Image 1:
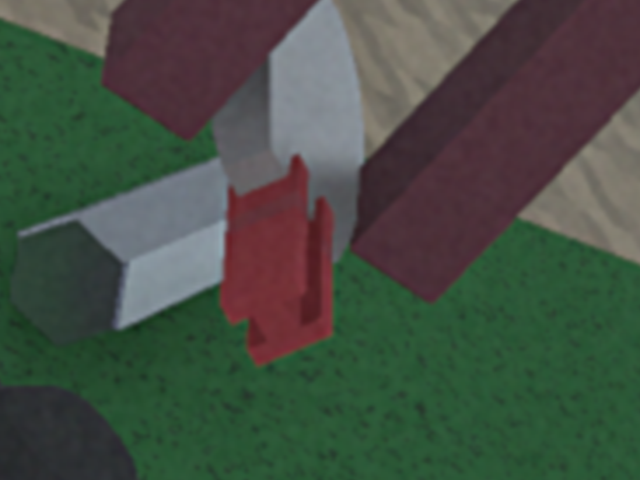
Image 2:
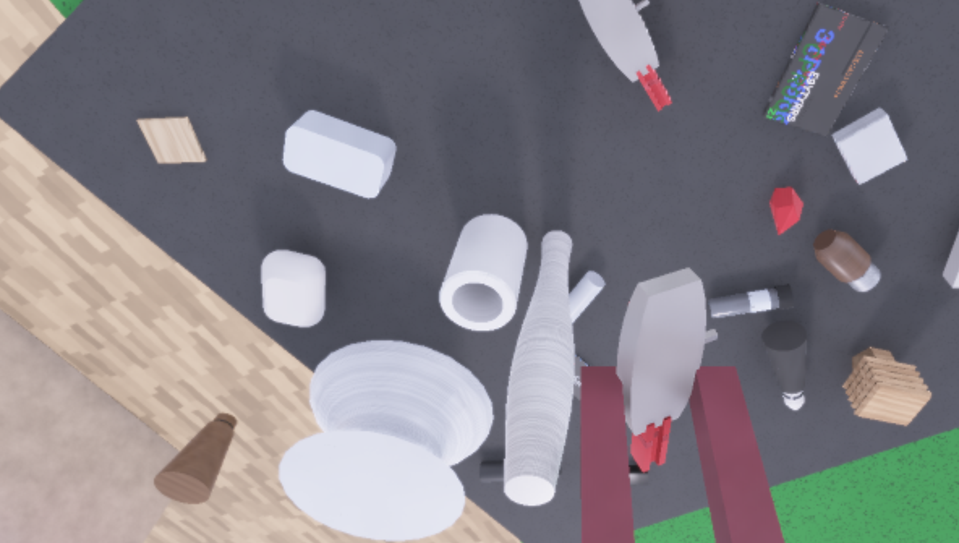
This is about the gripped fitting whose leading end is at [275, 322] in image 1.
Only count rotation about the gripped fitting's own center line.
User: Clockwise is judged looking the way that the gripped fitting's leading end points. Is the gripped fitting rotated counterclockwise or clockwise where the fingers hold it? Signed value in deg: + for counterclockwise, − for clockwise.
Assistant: 25
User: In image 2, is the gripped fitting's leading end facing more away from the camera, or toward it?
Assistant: away
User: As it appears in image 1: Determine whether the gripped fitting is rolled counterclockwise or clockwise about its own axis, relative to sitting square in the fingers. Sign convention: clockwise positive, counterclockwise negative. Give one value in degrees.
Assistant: 25
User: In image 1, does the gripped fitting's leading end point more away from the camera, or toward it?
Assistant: toward
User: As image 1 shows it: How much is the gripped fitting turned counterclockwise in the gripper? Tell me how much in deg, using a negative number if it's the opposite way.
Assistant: -25
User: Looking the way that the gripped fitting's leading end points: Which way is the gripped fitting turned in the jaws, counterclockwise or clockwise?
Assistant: counterclockwise
